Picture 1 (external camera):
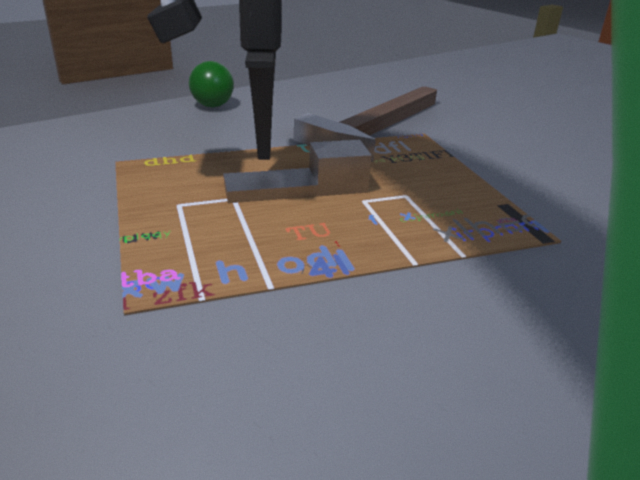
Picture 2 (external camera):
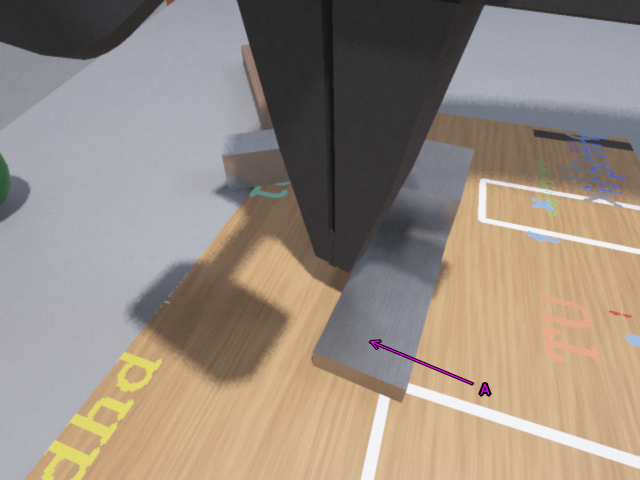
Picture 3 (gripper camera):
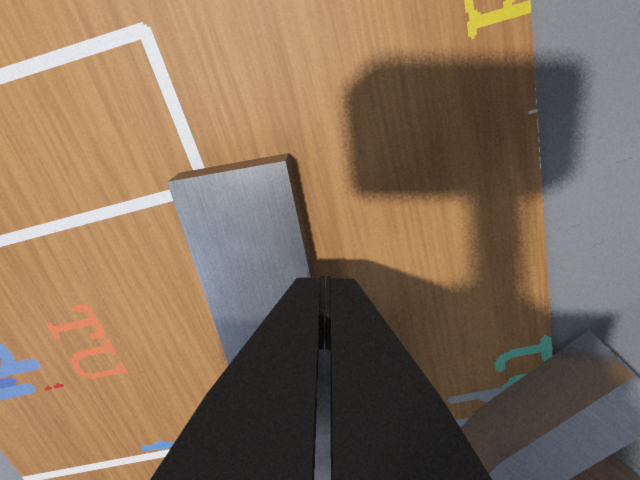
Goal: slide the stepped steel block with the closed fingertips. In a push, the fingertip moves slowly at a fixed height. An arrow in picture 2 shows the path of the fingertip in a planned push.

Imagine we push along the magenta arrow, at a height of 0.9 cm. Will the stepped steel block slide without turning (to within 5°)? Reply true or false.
false
